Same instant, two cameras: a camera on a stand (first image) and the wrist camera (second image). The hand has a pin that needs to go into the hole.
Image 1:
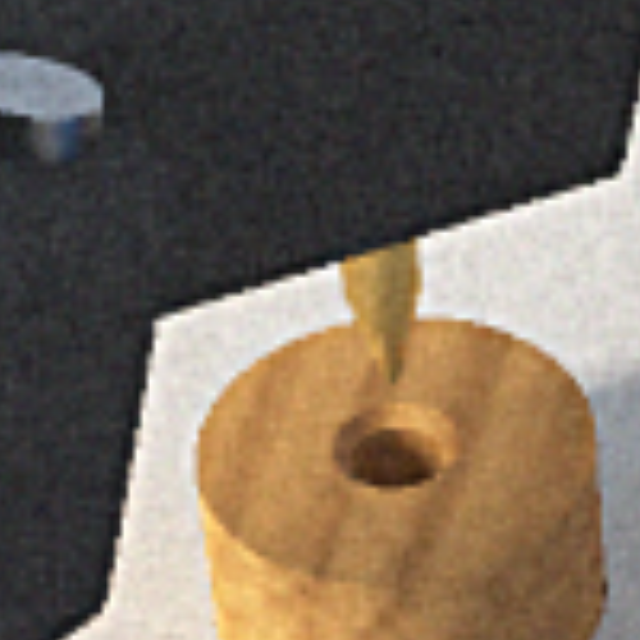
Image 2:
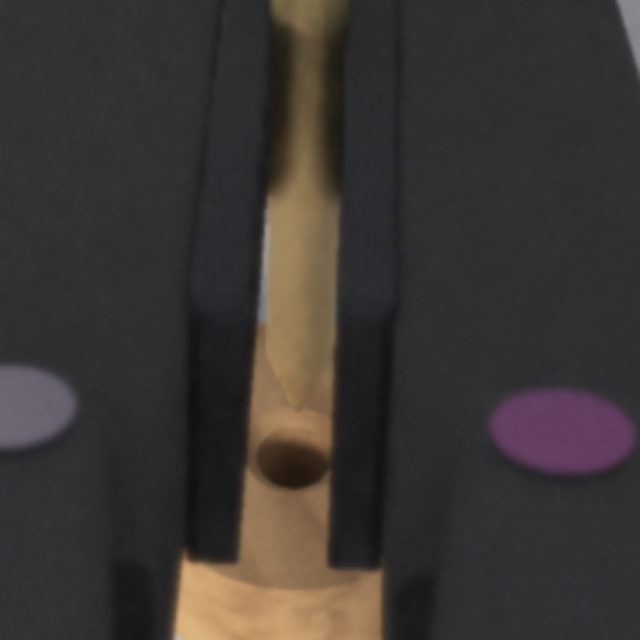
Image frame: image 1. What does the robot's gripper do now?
It's lined up and straight, so push it straight in.
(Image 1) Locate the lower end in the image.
[392, 380]
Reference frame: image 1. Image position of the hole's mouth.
[395, 445]
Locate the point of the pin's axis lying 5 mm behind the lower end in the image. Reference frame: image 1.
[382, 289]
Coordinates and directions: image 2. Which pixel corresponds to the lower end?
[297, 408]
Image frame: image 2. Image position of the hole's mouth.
[294, 450]
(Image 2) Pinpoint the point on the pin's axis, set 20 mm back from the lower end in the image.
[305, 160]
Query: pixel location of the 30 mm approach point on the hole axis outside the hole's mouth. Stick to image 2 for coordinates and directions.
[310, 71]
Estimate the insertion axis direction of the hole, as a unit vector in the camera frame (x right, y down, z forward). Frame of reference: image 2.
[-0.01, 0.62, 0.79]
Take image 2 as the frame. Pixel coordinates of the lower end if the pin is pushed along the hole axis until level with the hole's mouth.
[295, 448]
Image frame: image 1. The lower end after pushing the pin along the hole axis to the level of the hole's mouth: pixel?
[398, 444]
